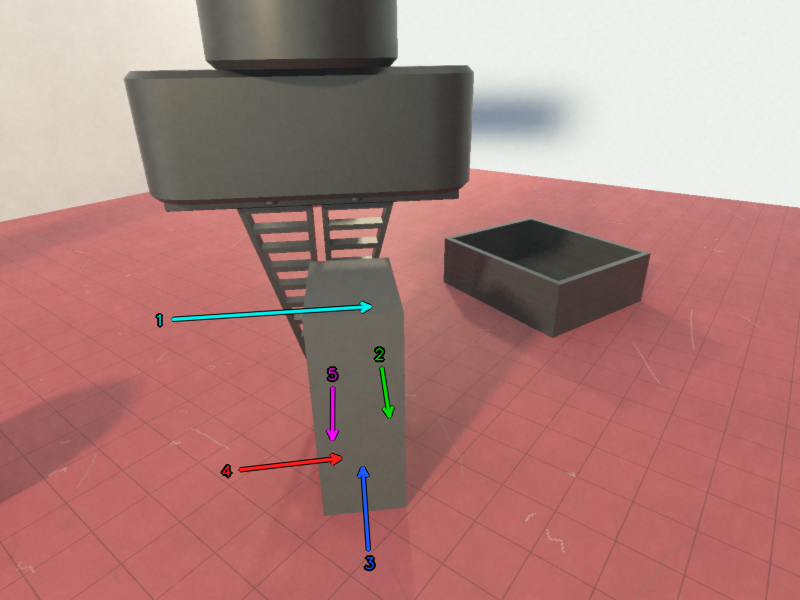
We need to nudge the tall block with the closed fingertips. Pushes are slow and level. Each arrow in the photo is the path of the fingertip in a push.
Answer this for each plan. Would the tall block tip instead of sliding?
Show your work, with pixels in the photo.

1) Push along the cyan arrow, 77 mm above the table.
Center of mass: [357, 383]
Path: [173, 319] to [369, 306]
The push is 77 mm up, and the edge of the base is 16 mm past the center of mass.
Tipping takes table friction over about 0.2, and most tables have more.
Answer: Yes.
